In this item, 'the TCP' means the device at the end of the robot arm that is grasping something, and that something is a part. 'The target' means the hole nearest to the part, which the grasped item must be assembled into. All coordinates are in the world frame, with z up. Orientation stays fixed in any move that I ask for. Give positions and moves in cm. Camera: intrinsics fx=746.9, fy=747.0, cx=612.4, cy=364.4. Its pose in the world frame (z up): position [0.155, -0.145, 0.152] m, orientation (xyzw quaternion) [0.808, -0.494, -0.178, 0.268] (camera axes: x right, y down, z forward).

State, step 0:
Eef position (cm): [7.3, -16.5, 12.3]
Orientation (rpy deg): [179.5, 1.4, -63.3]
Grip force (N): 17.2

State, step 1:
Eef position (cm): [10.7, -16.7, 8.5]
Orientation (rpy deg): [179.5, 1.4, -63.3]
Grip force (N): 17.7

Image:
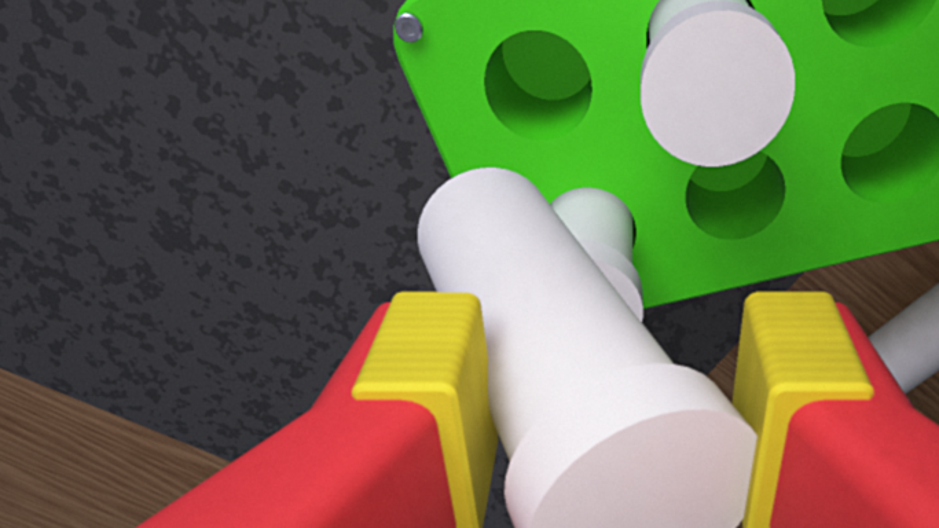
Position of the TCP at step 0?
[7.3, -16.5, 12.3]
